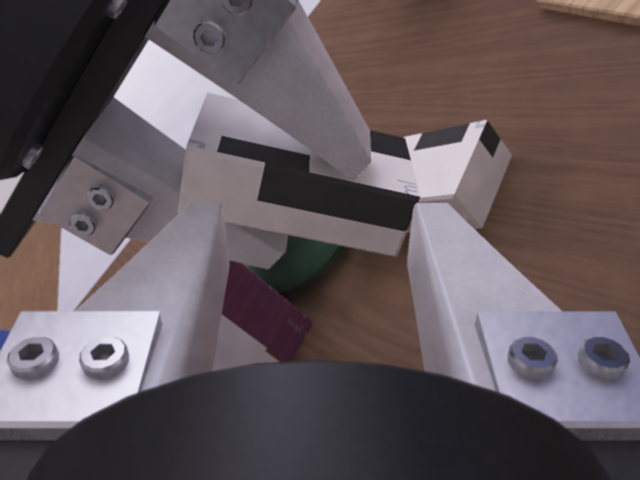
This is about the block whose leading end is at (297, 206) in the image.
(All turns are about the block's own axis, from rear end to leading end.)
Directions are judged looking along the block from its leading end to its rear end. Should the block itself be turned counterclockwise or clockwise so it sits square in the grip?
clockwise

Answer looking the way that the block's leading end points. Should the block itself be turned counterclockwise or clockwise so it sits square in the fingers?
counterclockwise

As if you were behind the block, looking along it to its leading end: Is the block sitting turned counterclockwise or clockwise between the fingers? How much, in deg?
clockwise, 24 degrees
